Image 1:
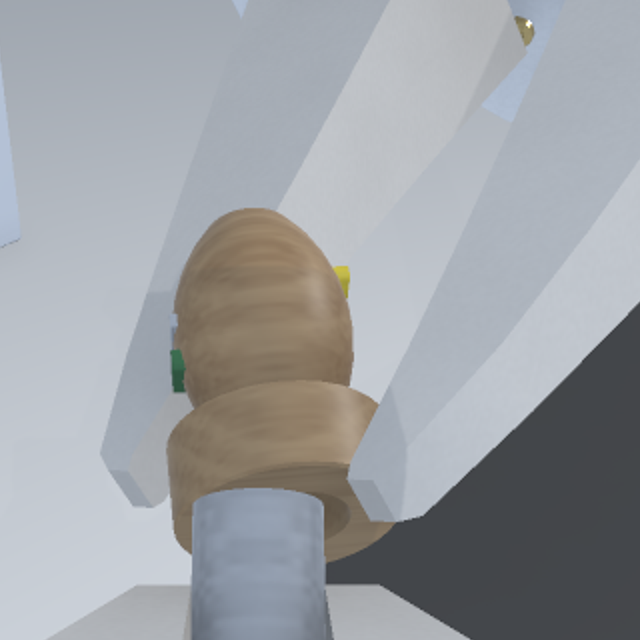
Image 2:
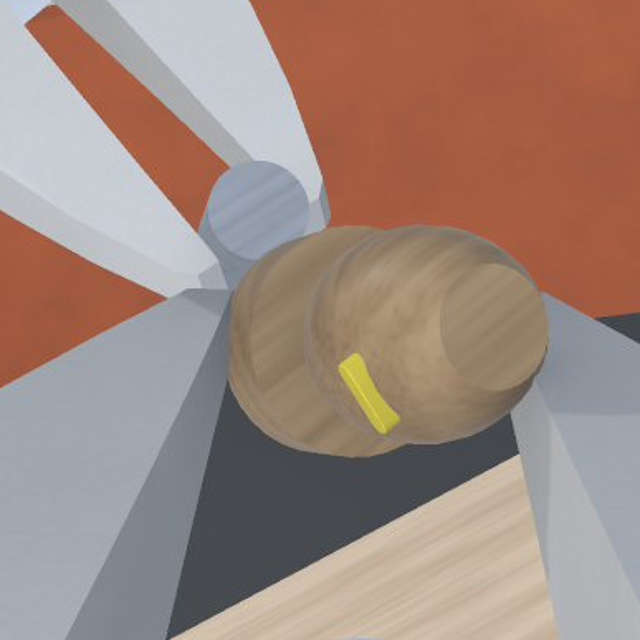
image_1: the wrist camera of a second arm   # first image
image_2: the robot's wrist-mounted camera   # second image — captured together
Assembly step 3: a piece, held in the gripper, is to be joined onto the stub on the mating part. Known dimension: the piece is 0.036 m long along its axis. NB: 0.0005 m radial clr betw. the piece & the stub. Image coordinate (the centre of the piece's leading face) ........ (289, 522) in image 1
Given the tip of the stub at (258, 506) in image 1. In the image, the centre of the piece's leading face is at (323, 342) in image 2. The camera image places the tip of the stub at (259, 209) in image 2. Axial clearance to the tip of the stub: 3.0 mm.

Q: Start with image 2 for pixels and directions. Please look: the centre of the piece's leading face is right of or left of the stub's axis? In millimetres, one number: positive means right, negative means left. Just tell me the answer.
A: 6.8
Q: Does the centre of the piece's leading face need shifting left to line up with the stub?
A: yes
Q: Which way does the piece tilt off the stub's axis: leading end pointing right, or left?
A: left
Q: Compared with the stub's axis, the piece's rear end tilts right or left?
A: right
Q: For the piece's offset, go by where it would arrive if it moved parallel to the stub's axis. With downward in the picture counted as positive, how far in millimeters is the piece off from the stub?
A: +14.8 mm
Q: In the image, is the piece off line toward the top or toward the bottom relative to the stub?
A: Toward the bottom
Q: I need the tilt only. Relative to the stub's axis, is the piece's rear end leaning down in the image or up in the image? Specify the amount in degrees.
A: down, 6°
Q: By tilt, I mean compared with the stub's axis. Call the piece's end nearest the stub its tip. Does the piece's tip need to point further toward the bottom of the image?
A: Yes
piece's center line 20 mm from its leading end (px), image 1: (265, 352)
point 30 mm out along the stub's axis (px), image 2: (302, 123)
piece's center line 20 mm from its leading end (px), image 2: (407, 334)
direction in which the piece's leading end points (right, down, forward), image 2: [-0.40, 0.19, 0.89]
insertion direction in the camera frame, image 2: [-0.20, 0.31, 0.93]
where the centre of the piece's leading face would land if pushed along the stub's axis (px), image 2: (318, 346)
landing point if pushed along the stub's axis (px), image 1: (289, 552)
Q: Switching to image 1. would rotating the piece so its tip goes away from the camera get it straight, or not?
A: yes
